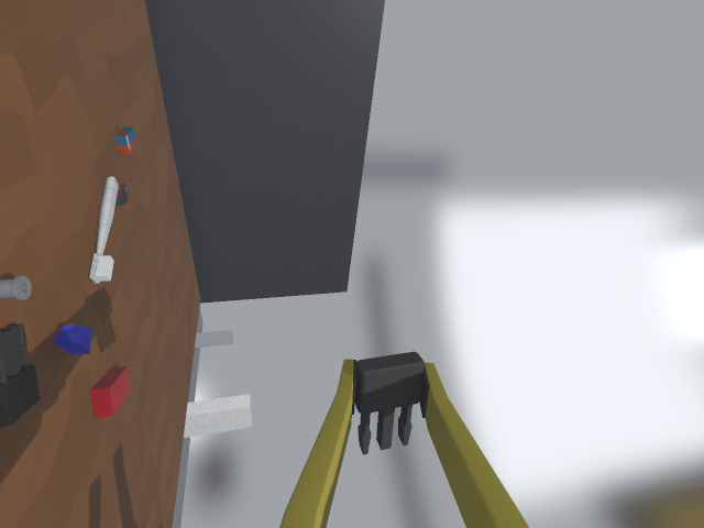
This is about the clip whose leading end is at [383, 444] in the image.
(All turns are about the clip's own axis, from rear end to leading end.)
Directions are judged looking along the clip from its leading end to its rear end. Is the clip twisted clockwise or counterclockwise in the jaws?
clockwise
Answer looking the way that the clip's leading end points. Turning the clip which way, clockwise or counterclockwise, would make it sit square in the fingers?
clockwise
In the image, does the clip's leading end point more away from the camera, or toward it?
away
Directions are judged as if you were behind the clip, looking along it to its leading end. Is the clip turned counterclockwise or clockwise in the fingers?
counterclockwise
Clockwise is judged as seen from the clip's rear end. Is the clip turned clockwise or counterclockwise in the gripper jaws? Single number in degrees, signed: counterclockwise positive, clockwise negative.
18
